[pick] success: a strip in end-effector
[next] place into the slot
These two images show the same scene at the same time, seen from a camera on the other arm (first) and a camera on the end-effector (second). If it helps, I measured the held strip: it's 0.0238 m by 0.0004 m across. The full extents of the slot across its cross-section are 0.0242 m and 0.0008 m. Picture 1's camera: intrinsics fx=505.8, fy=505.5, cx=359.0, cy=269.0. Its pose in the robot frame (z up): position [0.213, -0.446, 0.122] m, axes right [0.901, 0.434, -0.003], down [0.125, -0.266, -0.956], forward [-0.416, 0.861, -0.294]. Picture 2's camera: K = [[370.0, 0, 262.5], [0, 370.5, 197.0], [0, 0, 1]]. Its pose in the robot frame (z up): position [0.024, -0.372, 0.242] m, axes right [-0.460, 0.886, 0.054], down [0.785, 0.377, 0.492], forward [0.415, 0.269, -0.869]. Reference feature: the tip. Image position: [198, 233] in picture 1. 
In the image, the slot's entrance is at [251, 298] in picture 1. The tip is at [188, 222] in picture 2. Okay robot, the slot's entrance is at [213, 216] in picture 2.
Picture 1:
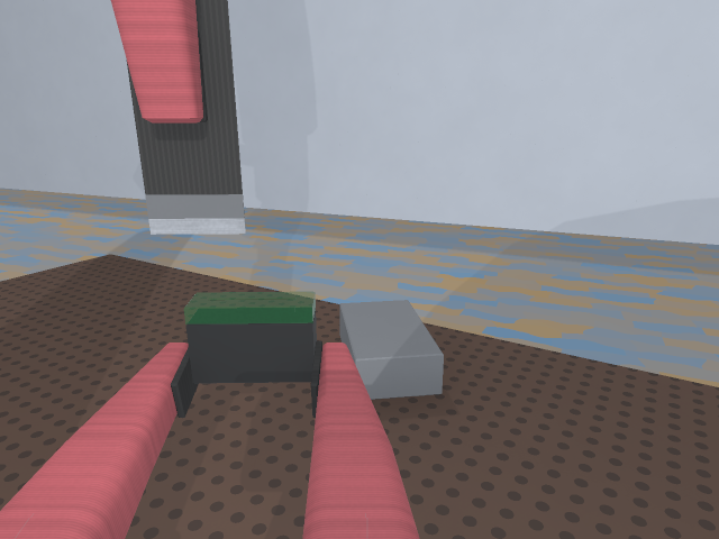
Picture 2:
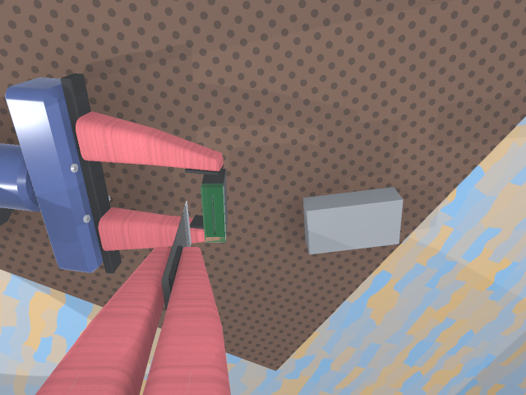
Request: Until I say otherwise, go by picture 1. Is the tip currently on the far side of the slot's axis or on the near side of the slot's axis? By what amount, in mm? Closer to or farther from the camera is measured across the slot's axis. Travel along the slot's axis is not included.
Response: 6.3 mm to the near side
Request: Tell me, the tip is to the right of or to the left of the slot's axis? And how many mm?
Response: 12.2 mm left
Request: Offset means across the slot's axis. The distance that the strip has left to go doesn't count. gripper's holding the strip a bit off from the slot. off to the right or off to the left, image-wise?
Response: to the left
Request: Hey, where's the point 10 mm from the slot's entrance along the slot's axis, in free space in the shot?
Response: [249, 265]
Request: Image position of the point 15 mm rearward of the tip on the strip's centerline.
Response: [191, 174]
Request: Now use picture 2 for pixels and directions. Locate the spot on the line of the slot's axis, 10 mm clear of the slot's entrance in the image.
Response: [211, 226]
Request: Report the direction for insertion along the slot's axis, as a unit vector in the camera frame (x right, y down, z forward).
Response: [-0.02, -0.49, 0.87]
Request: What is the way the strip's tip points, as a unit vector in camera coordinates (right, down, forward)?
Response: [-0.02, -0.49, 0.87]
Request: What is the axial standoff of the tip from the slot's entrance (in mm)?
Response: 21.6
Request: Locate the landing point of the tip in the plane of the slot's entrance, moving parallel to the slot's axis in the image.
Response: [195, 200]
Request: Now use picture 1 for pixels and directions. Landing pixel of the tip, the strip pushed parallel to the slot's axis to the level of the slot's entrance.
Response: [207, 312]
